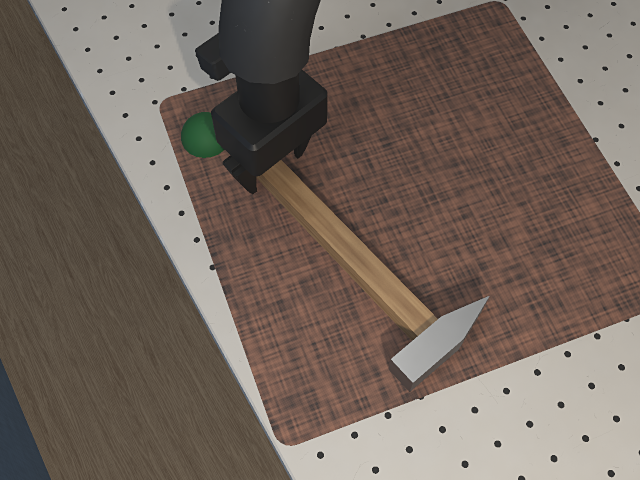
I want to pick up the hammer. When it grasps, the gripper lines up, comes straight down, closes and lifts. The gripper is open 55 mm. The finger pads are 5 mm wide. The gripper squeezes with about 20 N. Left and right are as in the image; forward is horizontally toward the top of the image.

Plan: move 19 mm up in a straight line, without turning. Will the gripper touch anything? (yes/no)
no
